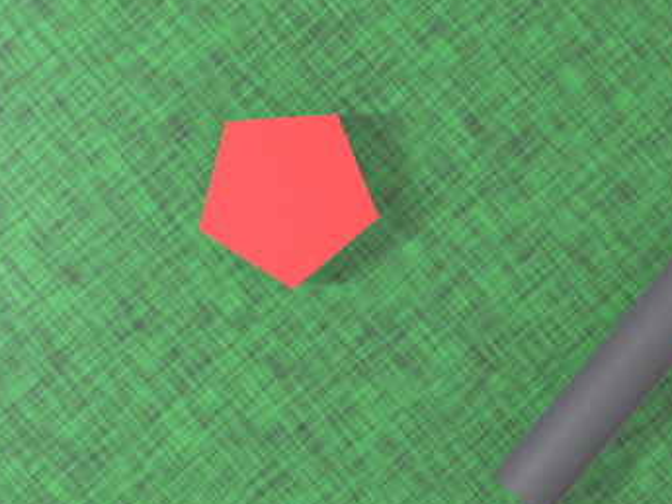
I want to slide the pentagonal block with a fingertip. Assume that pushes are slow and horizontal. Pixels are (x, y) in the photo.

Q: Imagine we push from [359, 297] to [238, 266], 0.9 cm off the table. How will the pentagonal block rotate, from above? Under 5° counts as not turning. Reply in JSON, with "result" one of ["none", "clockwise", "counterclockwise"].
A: {"result": "clockwise"}
